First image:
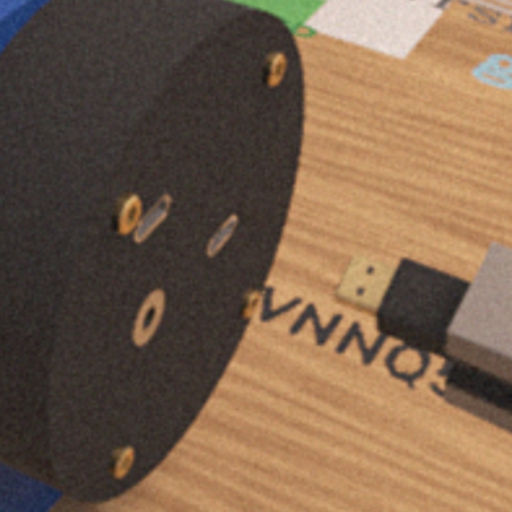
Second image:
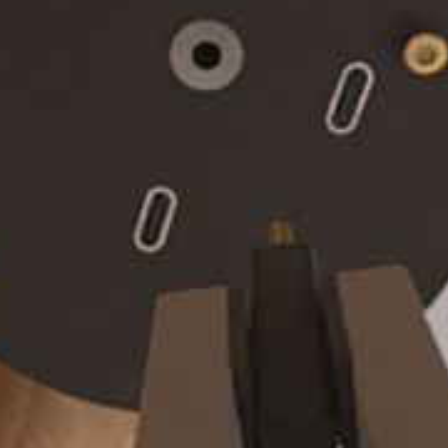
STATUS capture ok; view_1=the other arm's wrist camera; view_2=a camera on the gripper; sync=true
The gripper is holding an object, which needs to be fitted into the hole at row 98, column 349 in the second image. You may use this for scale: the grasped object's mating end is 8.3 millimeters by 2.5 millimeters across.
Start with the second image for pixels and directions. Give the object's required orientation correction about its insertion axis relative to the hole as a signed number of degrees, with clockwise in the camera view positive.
24.6°

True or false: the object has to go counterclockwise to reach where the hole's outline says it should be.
False.

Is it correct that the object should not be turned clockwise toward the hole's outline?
No

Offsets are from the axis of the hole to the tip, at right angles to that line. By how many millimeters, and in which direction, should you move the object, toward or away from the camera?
6.3 mm toward the camera

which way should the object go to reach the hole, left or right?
right

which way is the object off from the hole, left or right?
left

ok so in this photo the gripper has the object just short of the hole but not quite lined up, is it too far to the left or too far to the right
too far to the left
